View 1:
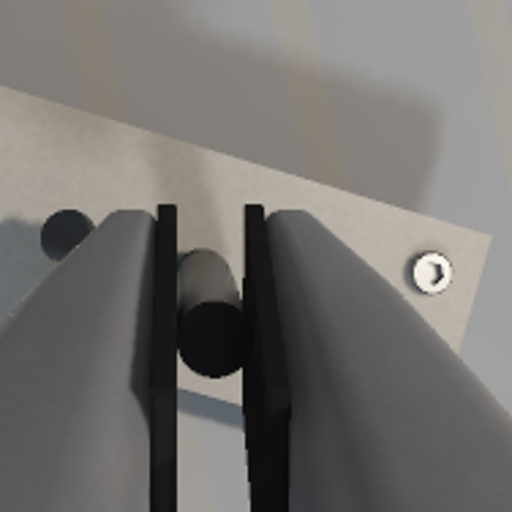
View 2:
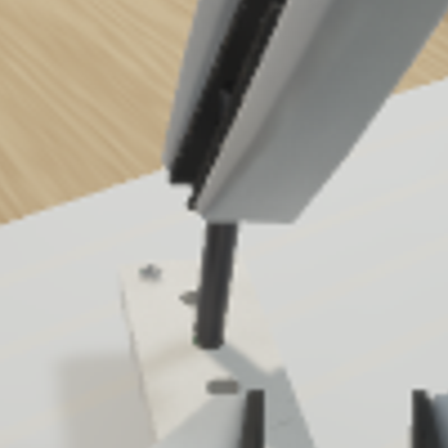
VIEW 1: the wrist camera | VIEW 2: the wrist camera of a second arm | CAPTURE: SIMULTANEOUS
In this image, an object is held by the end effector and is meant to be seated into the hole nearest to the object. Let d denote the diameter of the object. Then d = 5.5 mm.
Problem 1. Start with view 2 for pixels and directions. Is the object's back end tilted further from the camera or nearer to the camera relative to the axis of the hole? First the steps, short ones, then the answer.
Tip at [208, 332]
20 mm back along its center line: [220, 240]
If it were straight, that would be at [211, 230]
The difference has a component of 8.6 px nearer to the camera
At about 2.96 px/mm, that's 8.6 / 2.96 = 2.9 mm
Its back end leans asin(2.9 / 20) = 8° that way, so its tip points further from the camera
So: nearer
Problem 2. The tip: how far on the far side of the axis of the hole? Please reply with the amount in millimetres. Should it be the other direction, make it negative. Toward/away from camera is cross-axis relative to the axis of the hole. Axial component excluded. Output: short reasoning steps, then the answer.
Tip at [208, 332], hole at [208, 340]
Gap along the axis ≈ 1.8 mm
Pushed straight in, it lands at [208, 340]
Its miss has a component of 0.1 px nearer to the camera
Scale that way ≈ 3.19 px/mm
Offset = 0.1 / 3.19 = 0.0 mm
So: 0.0
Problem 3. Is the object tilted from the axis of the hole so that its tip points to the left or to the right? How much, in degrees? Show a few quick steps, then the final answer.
Tip at [208, 332]
20 mm back along its center line: [220, 240]
If it were straight, that would be at [211, 230]
The difference has a component of 9.6 px to the right
At about 6.12 px/mm, that's 9.6 / 6.12 = 1.6 mm
Its back end leans asin(1.6 / 20) = 5° that way, so its tip points to the left
So: left, 5 deg
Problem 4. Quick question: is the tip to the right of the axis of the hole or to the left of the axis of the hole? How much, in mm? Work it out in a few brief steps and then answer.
Tip at [208, 332], hole at [208, 340]
Gap along the axis ≈ 1.8 mm
Pushed straight in, it lands at [208, 340]
Its miss has a component of 0.1 px to the left
Scale that way ≈ 5.78 px/mm
Offset = 0.1 / 5.78 = 0.0 mm
So: 0.0 mm
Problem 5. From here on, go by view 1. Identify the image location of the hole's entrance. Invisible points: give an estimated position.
[201, 276]
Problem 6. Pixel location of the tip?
[204, 277]
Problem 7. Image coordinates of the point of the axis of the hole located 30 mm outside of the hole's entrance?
[265, 307]
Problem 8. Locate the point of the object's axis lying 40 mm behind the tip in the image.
[212, 324]
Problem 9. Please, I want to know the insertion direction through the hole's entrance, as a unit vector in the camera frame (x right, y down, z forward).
[-0.17, 0.01, 0.99]
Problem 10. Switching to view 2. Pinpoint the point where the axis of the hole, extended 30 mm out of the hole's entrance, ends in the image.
[212, 185]
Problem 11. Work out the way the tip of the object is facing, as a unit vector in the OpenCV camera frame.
[-0.15, 0.75, 0.64]
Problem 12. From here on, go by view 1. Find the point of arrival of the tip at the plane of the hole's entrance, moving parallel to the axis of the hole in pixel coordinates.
[201, 276]
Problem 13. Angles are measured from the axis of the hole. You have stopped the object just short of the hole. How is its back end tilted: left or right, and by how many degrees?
Left, 10°
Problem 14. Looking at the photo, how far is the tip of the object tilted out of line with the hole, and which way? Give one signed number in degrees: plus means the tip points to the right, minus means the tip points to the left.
10°
